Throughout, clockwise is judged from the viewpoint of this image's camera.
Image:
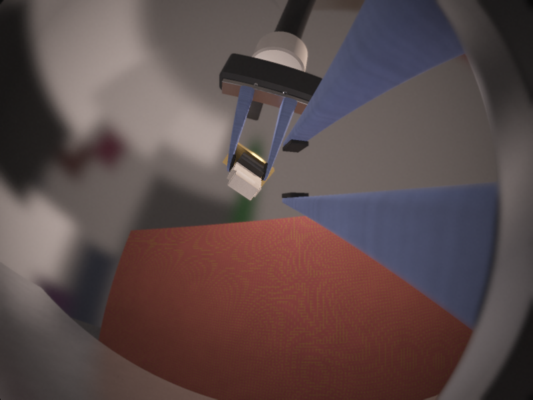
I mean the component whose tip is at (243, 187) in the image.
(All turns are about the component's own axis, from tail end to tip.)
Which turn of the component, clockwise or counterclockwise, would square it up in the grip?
Counterclockwise
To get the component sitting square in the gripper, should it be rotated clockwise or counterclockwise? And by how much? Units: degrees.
Counterclockwise, 21°
